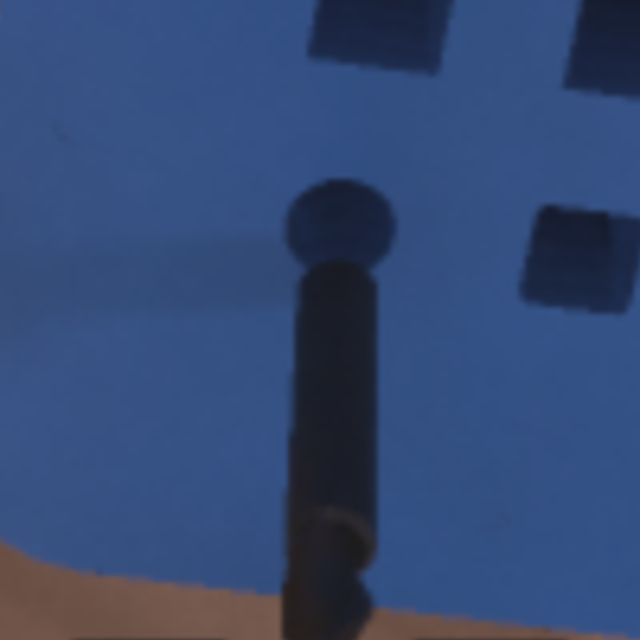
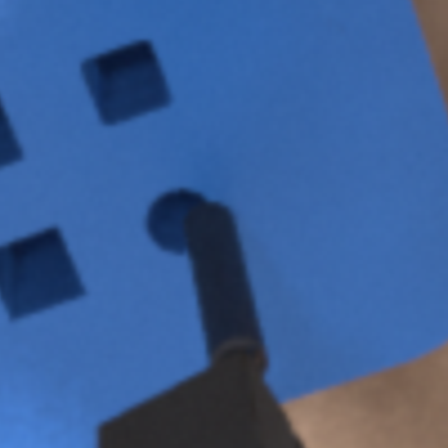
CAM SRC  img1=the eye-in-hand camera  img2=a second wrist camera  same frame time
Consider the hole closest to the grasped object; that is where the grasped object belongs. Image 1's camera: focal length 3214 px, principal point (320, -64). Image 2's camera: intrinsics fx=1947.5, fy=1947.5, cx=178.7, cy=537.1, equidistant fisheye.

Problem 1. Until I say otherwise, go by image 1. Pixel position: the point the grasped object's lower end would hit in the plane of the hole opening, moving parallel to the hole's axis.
(336, 266)

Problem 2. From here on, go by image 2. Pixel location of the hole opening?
(181, 221)

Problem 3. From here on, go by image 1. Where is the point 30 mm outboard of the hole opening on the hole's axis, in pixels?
(361, 511)

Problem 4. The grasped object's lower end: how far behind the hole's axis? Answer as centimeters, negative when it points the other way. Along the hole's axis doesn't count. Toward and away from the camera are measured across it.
0.27

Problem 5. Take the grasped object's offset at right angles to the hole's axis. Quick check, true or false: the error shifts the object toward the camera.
False

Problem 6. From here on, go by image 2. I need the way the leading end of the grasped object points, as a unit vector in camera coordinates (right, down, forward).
[-0.08, -0.58, 0.81]

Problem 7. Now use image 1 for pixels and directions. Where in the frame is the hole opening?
(340, 228)

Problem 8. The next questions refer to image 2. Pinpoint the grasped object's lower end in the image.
(209, 222)

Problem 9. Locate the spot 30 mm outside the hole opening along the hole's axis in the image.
(202, 367)

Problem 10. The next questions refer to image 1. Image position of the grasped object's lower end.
(338, 290)

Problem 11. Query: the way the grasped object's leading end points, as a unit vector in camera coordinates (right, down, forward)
[0.02, -0.41, 0.91]

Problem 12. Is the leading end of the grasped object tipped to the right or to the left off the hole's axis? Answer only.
right

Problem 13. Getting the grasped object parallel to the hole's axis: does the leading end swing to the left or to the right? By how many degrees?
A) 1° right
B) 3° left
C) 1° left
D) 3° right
B

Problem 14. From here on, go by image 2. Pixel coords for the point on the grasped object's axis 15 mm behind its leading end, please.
(225, 298)

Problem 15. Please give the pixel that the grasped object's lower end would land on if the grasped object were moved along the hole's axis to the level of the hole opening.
(207, 210)
